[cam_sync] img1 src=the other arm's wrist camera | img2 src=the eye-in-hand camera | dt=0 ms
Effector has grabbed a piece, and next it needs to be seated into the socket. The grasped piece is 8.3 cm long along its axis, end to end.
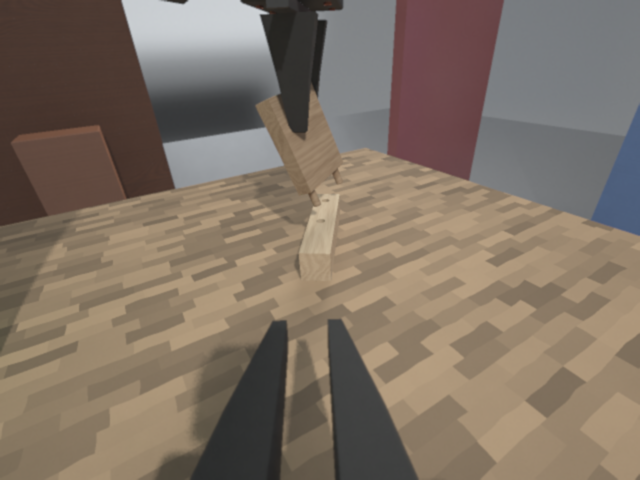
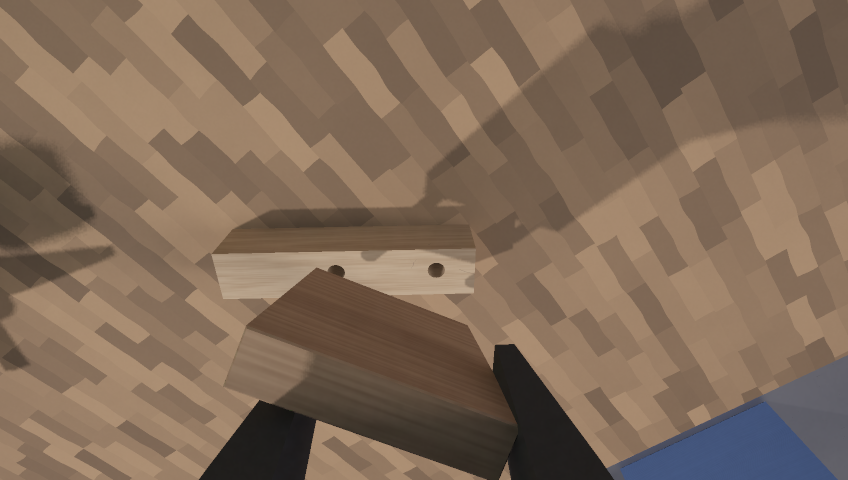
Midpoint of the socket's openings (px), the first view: [323, 210]
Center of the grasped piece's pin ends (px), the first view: [329, 193]
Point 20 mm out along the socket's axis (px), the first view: [322, 187]
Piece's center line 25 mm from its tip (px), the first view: [317, 165]
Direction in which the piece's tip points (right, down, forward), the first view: [0.40, 0.83, 0.39]
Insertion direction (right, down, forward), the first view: [0.05, 0.86, 0.50]
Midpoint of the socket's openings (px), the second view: [386, 271]
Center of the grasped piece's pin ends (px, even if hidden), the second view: [387, 303]
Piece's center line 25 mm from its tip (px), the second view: [385, 322]
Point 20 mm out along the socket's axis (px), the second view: [383, 300]
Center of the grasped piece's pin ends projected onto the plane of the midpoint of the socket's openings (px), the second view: [389, 282]
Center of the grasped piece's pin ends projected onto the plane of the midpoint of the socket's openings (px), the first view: [329, 209]
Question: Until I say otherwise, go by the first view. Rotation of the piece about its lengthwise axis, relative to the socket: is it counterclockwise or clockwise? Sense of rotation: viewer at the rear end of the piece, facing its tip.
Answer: Clockwise
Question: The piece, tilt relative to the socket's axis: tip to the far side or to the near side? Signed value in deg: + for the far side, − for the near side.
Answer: -5
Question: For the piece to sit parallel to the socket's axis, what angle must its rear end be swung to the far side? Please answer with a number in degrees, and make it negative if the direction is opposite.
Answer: -5
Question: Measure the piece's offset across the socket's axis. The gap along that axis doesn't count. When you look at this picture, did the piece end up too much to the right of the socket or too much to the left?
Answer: right
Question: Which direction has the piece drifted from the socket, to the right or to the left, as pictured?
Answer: It has drifted to the right.
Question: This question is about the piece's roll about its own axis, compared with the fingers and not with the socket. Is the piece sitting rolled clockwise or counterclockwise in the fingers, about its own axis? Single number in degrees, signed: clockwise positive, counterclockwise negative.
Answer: +23
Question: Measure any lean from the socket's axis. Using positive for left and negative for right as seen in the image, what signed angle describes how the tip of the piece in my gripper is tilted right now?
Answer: -21°
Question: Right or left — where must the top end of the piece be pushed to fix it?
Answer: It must be pushed to the right.
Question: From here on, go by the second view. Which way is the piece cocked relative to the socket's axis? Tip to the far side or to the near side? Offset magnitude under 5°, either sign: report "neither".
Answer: Far side
